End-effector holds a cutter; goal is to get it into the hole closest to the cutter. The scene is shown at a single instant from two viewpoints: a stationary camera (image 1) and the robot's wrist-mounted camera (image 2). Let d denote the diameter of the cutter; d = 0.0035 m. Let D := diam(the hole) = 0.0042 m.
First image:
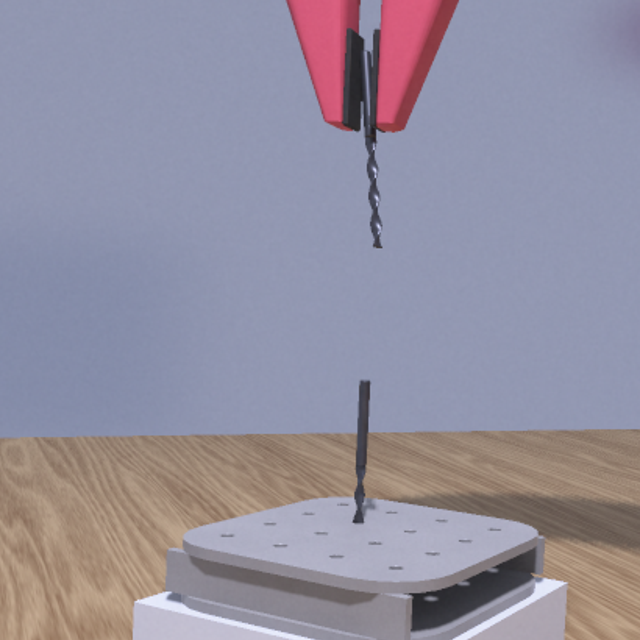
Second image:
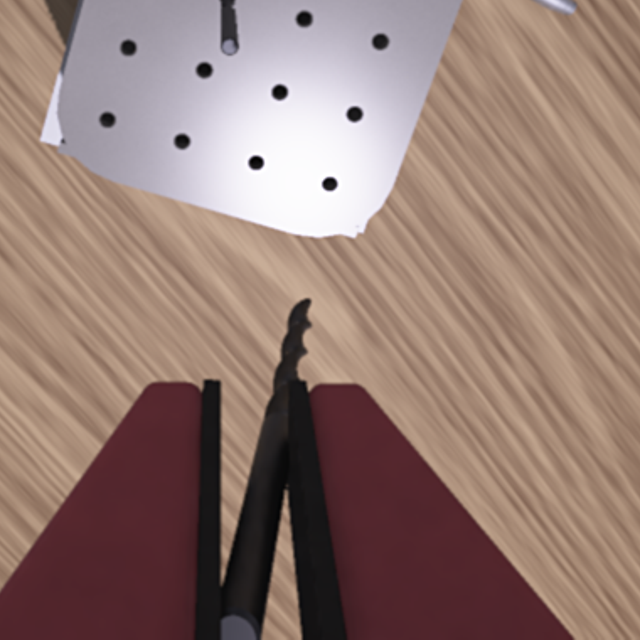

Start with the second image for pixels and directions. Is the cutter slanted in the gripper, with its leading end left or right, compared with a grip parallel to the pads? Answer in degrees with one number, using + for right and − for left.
+10

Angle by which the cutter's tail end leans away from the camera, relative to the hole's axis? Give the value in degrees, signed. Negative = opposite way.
-15

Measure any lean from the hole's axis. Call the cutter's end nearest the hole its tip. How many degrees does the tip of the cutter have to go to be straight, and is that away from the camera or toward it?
15°, toward the camera

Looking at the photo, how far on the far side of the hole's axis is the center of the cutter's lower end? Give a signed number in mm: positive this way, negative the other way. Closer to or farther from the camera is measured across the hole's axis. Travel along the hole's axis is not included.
+2

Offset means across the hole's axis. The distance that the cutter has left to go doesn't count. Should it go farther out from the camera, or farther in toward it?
Farther in toward the camera, 2 mm.
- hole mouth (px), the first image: [375, 542]
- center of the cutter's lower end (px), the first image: [377, 247]
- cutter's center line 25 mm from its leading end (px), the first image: [372, 166]
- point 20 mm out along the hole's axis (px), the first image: [378, 477]
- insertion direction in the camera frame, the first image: [-0.06, 1.00, 0.06]
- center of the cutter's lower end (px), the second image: [303, 307]
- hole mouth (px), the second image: [279, 92]
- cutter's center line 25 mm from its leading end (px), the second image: [286, 387]
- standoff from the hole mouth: 88 mm
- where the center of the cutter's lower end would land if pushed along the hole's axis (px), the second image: [267, 101]
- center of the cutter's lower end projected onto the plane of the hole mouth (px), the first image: [363, 543]

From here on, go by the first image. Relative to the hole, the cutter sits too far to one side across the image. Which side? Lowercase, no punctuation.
left

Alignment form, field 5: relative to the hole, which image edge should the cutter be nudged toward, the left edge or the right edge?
Right edge
